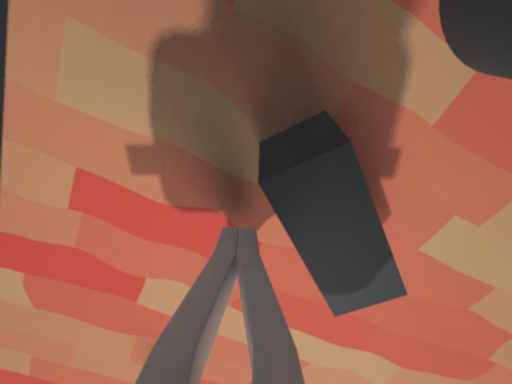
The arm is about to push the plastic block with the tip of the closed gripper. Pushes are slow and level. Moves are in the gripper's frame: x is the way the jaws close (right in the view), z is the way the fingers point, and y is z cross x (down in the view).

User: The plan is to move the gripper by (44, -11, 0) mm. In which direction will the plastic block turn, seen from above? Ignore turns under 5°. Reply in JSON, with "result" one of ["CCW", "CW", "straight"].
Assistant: {"result": "CCW"}

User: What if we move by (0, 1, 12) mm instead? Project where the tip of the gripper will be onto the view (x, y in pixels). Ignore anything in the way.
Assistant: (241, 227)

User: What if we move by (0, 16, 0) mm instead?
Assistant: (240, 263)

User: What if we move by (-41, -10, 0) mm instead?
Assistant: (155, 221)
